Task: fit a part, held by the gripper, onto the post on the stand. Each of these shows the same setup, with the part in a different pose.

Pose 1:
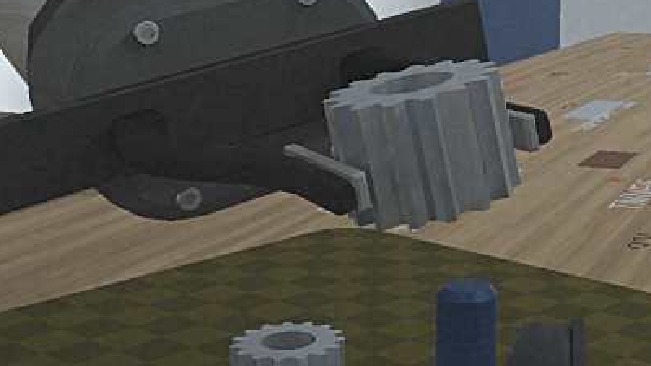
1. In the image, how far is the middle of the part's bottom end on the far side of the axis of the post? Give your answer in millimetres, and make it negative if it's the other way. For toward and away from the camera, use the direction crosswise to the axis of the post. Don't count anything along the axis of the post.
-11.7
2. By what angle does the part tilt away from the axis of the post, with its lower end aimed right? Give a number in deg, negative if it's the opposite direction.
12

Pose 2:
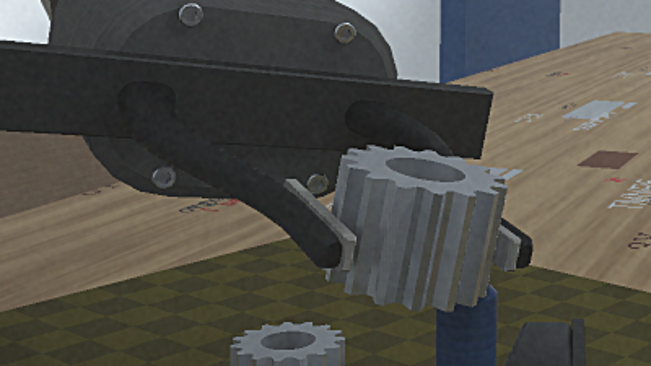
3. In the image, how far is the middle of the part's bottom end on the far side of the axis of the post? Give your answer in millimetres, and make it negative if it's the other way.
-4.3
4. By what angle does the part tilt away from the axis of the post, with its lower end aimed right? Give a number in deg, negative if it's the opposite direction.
-10

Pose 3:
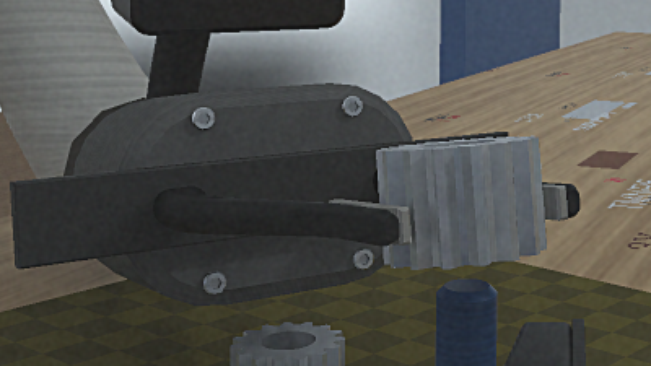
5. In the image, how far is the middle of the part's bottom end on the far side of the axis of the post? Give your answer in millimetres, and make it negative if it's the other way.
-1.6
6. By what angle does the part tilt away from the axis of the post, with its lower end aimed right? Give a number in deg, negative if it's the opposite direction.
5

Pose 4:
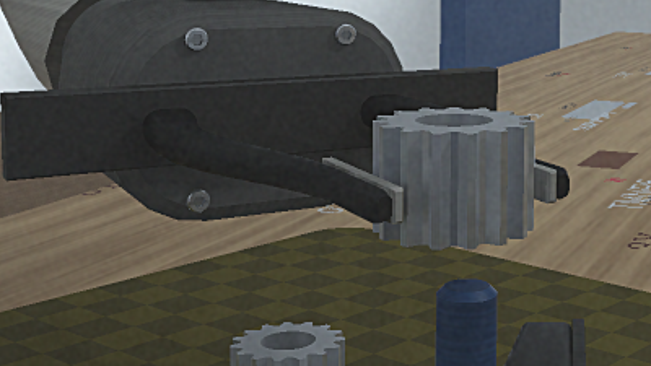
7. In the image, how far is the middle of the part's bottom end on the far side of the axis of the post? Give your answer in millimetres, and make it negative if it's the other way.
2.8
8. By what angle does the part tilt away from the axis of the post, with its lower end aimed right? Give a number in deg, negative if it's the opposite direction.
0

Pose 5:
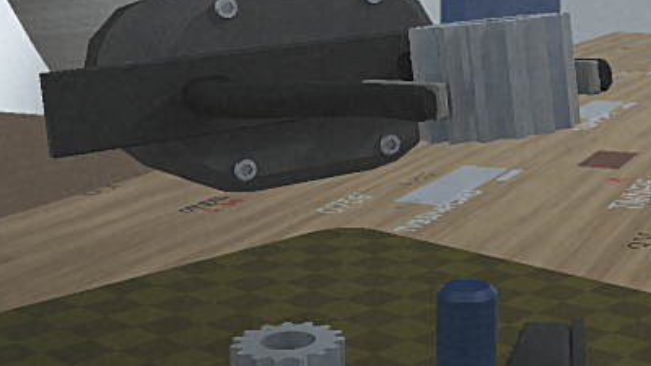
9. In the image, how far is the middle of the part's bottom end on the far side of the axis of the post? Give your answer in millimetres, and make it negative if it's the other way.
2.1
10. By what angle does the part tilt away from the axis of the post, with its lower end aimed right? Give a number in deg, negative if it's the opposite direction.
7

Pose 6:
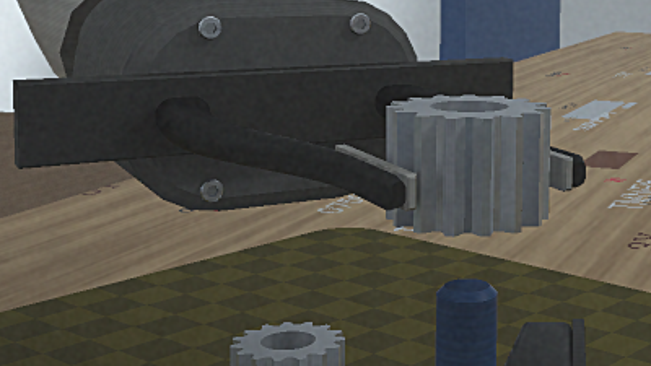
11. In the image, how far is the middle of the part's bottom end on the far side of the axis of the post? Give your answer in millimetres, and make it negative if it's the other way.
0.0
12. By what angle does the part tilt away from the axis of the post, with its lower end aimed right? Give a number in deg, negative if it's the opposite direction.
0

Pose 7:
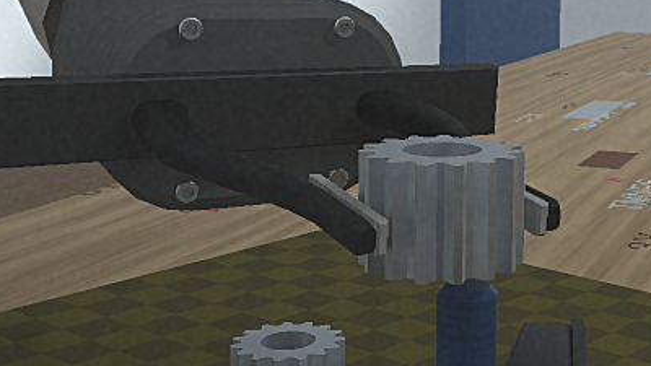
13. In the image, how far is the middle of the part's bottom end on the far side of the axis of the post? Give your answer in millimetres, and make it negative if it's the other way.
-2.4
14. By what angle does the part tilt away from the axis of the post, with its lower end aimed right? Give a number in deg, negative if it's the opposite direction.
0

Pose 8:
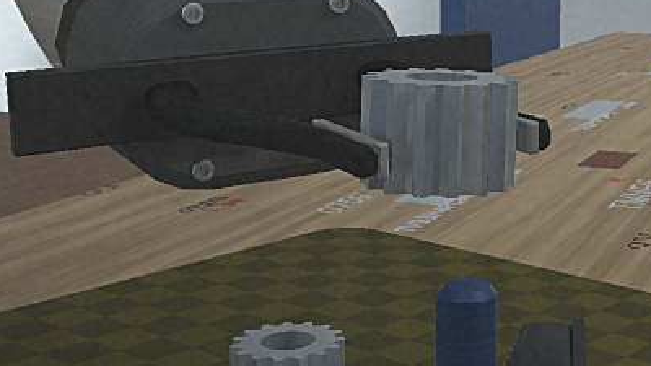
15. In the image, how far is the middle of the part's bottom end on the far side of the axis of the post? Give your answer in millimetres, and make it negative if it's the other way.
10.1
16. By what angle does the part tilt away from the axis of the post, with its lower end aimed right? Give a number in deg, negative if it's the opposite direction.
-1
